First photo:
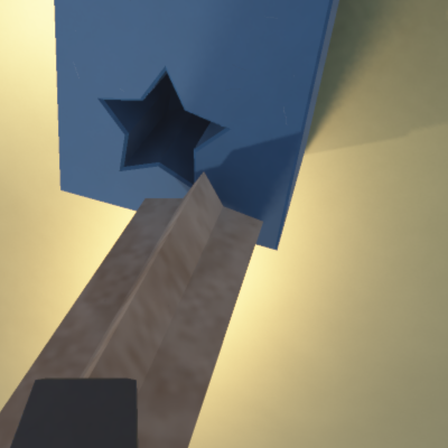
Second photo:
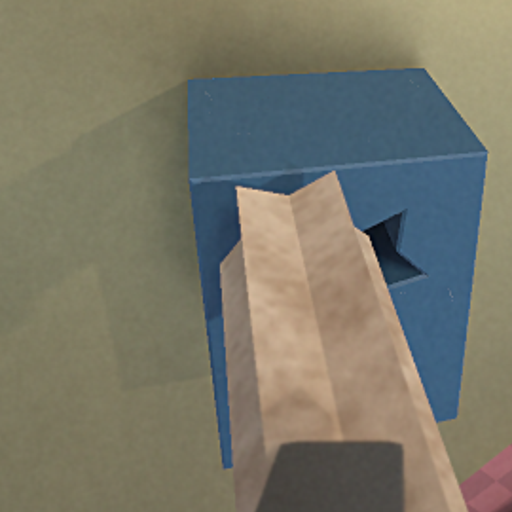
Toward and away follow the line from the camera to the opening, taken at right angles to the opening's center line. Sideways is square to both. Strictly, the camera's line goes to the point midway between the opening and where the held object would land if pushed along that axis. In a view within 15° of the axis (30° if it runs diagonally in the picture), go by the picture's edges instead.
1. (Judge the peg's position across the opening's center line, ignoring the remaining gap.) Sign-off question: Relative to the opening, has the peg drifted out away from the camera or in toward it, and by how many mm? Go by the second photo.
In toward the camera, 22 mm
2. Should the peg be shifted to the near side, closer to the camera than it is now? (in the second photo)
No
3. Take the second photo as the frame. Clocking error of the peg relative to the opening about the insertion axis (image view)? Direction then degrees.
CCW 5 deg
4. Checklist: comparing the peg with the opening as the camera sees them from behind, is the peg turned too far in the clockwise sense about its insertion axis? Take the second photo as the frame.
No
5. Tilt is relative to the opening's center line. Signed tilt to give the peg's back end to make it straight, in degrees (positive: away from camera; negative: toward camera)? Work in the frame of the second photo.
-2°
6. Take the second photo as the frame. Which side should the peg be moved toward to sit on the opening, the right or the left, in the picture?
right
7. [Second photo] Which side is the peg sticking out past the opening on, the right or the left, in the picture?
left
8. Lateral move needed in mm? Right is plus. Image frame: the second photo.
12 mm
